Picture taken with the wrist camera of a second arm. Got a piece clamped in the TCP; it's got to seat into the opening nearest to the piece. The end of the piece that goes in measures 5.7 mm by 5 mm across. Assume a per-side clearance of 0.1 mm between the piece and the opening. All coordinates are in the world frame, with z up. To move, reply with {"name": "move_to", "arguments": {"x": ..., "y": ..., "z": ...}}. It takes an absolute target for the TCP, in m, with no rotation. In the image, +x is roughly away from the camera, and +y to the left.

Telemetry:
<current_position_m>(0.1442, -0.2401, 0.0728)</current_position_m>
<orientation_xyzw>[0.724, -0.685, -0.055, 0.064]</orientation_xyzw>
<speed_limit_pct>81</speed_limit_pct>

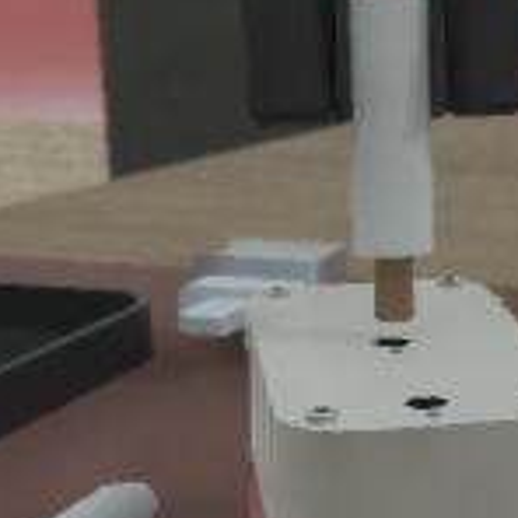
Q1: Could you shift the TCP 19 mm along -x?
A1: {"name": "move_to", "arguments": {"x": 0.1252, "y": -0.2401, "z": 0.0728}}
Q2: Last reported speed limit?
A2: 81%
